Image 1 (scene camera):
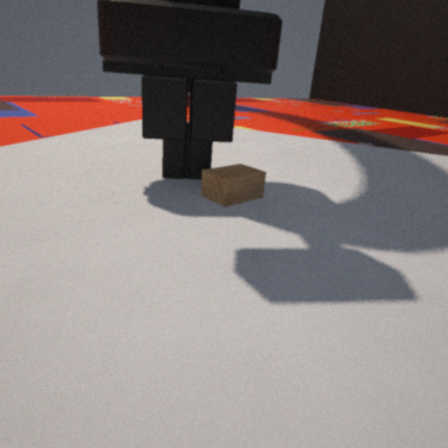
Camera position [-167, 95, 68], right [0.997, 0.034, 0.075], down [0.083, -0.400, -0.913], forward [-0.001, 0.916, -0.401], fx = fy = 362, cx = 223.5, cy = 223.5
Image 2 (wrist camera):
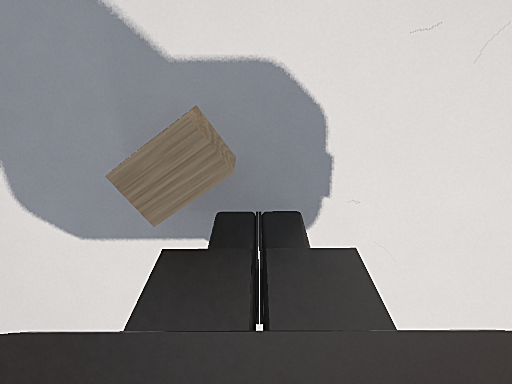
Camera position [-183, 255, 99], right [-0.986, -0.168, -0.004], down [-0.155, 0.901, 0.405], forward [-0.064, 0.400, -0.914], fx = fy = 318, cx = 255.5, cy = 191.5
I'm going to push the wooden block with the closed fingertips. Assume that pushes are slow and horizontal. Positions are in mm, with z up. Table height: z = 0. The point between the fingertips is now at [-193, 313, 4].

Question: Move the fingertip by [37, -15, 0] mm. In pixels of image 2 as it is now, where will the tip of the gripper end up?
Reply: [151, 179]

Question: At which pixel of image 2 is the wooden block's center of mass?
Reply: [175, 166]

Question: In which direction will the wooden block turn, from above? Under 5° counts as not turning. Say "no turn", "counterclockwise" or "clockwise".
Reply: clockwise
